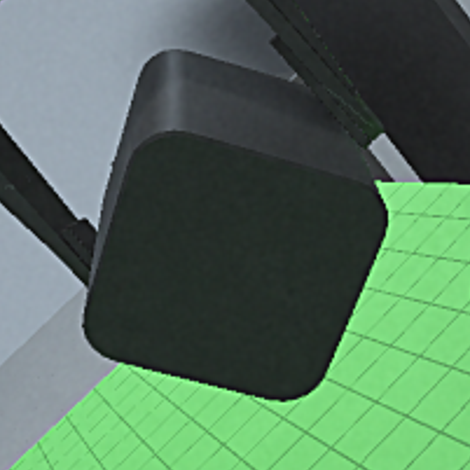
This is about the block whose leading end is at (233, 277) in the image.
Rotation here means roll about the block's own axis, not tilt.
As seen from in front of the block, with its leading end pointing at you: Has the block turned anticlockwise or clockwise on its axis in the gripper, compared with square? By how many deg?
anticlockwise, 30 degrees

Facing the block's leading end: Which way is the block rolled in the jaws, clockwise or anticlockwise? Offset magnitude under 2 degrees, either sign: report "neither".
anticlockwise

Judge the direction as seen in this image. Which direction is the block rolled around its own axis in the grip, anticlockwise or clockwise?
anticlockwise
